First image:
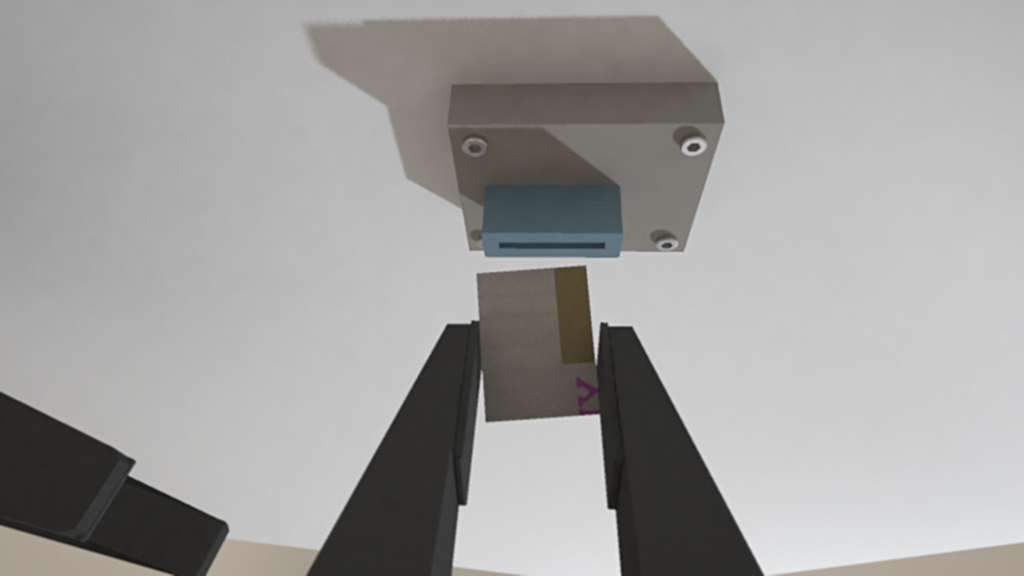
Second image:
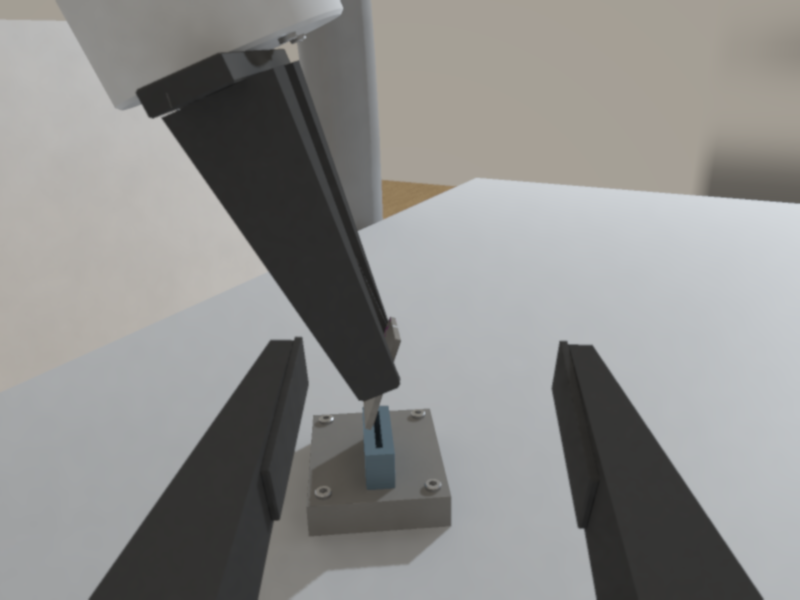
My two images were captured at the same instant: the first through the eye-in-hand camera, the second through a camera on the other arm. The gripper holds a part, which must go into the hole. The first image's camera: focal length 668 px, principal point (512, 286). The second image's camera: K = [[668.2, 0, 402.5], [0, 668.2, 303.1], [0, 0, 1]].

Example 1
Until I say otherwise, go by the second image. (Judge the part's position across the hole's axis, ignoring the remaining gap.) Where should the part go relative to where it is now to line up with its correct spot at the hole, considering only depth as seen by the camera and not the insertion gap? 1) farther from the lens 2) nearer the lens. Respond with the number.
1
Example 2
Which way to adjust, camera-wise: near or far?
Far.
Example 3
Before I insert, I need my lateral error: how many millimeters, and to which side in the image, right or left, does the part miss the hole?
3.5 mm, left
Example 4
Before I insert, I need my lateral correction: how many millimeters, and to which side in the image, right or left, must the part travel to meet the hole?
3.5 mm, right
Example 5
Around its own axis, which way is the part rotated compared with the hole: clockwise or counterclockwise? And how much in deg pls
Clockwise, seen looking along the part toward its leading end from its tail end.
clockwise, 1 degree
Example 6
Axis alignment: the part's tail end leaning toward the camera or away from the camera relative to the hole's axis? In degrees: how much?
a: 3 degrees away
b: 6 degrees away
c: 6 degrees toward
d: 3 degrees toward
b
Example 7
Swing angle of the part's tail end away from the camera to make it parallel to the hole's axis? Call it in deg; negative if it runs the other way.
-6
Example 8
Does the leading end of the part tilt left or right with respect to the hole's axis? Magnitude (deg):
left, 19 degrees
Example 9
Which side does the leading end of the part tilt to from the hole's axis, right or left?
left
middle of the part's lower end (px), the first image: (531, 270)
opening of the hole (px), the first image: (551, 245)
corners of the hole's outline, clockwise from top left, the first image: (498, 242), (605, 242), (604, 249), (499, 248)
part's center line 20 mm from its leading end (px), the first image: (538, 361)
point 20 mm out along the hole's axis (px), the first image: (551, 322)
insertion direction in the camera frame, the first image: [0.03, -0.86, 0.51]
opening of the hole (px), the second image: (377, 428)
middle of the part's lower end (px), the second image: (366, 413)
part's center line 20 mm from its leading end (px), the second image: (384, 360)
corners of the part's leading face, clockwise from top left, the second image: (362, 398), (368, 399), (371, 430), (364, 429)
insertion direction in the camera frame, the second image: [0.02, 0.93, 0.36]
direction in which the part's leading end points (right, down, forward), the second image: [-0.31, 0.92, 0.24]
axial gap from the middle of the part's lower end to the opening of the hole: 8.9 mm
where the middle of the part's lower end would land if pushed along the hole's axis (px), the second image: (367, 436)
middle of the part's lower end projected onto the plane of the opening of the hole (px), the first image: (531, 236)
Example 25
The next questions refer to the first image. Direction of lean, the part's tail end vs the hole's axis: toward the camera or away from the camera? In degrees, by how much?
away, 19 degrees
